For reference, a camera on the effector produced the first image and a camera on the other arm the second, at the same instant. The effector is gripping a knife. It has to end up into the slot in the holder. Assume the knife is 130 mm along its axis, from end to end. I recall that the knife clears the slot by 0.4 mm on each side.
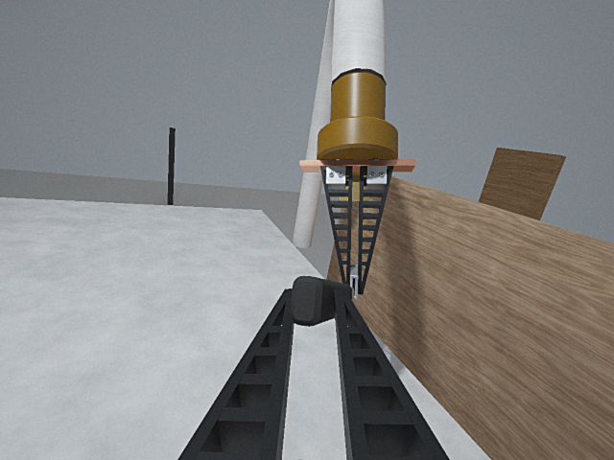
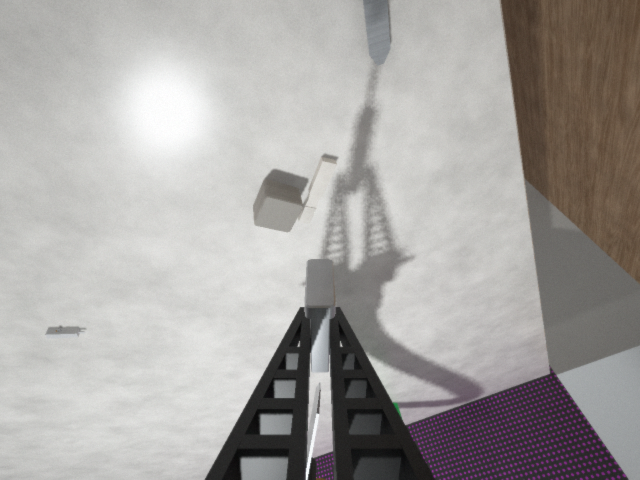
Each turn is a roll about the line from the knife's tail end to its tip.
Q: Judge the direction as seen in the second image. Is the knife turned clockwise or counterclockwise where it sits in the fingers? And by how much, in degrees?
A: 4° counterclockwise
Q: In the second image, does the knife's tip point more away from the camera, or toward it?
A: Toward
